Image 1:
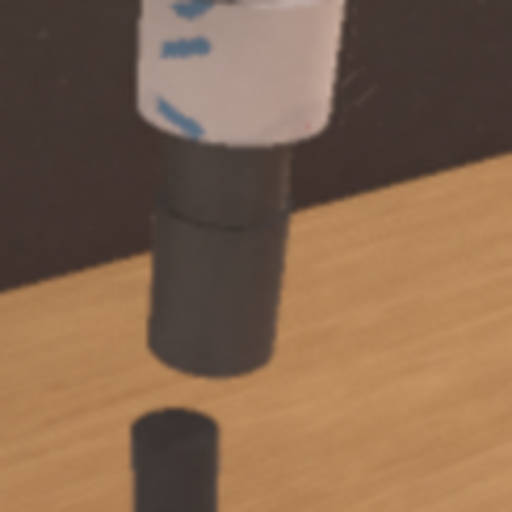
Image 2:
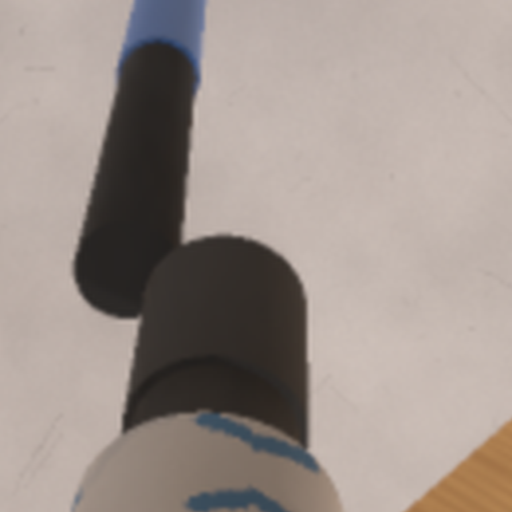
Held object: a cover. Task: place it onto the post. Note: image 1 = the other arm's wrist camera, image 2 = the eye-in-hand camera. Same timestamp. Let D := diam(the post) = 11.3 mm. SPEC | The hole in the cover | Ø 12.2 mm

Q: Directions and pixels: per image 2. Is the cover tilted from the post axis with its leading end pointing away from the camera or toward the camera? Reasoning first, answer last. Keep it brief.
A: If it were straight, the cover would be seen about 28° from end-on
It's seen about 33° from end-on
Its rear end leans 33 - 28 = 5° away from the camera, so its leading end points toward the camera
=> toward
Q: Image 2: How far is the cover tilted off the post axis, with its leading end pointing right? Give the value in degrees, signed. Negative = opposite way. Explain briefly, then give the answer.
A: Leading end at [225, 305]
20 mm back along its center line: [215, 433]
If it were straight, that would be at [223, 415]
The difference has a component of 6.6 px left
At about 11.4 px/mm, that's 6.6 / 11.4 = 0.6 mm
Its rear end leans asin(0.6 / 20) = 2° that way, so its leading end points right
=> 2
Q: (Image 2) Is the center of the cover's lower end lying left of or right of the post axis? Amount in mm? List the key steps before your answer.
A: Leading end at [225, 305], post at [126, 270]
Gap along the axis ≈ 6.8 mm
Pushed straight on, it lands at [225, 274]
Its miss has a component of 99.2 px right
Scale that way ≈ 9.45 px/mm
Offset = 99.2 / 9.45 = 10.5 mm
=> right, 10.5 mm
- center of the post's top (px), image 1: [175, 428]
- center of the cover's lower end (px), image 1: [210, 346]
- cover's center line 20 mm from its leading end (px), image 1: [223, 202]
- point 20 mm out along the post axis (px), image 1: [174, 281]
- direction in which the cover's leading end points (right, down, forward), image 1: [-0.06, 0.80, 0.59]
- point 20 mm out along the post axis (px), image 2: [110, 369]
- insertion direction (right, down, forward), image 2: [0.00, -0.22, 0.98]
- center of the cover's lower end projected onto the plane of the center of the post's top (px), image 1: [209, 393]
